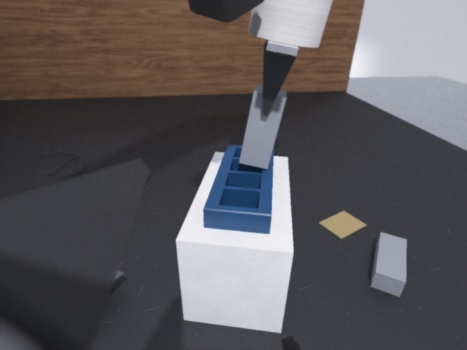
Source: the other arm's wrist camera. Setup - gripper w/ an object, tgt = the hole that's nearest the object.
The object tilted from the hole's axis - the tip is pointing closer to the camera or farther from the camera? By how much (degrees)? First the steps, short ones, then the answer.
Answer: If it were straight, the object would be seen about 64° from end-on
It's seen about 62° from end-on
Its top leans 64 - 62 = 2° closer to the camera, so its tip points farther from the camera
Answer: 2° farther
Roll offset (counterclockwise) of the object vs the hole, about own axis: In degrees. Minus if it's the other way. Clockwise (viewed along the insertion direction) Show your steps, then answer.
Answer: Across its tip, its midline runs from (240,157) to (267,163)
Matched to the hole, that would run from (240,157) to (267,163)
So it's rolled about 0°
Answer: 0
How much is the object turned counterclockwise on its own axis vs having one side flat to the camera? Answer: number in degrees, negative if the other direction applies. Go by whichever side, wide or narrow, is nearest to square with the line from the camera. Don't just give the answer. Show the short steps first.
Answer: Across its tip, its midline runs from (240,157) to (267,163)
Square to the camera, that would run from (240,157) to (267,164)
So it's rolled about 2° counterclockwise
Answer: +2
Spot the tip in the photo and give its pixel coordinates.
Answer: (253,160)
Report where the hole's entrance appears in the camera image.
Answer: (246,165)
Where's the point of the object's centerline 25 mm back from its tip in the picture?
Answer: (259,139)
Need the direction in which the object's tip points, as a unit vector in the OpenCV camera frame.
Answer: [-0.17, 0.83, 0.53]
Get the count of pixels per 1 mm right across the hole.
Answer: 0.9
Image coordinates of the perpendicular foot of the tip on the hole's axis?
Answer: (247,160)
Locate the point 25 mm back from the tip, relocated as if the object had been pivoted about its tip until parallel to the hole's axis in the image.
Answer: (255,138)
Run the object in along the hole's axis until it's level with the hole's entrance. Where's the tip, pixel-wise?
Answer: (253,165)
